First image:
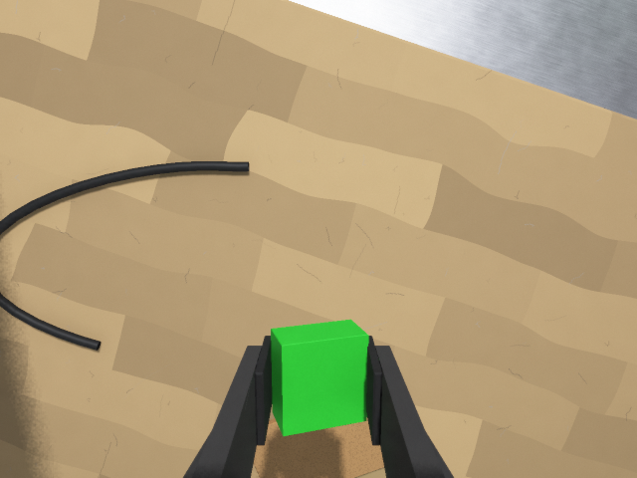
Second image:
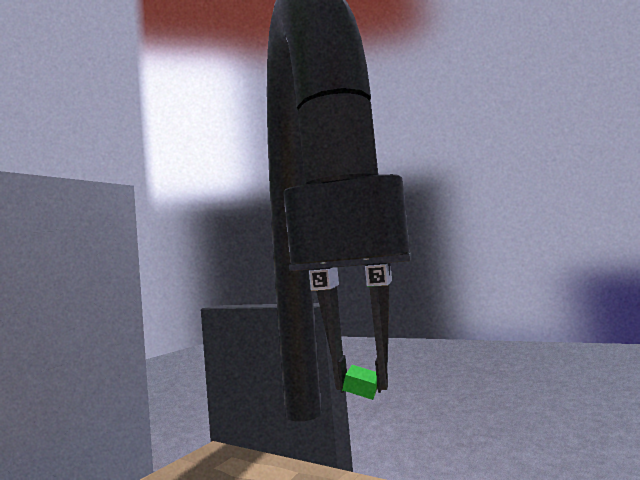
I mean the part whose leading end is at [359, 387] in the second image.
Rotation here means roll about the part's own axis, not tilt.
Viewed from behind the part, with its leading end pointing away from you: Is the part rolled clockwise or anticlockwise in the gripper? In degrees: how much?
anticlockwise, 18°

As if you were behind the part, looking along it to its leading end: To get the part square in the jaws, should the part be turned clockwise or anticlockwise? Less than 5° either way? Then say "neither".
clockwise

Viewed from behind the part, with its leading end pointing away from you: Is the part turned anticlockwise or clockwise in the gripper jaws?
anticlockwise
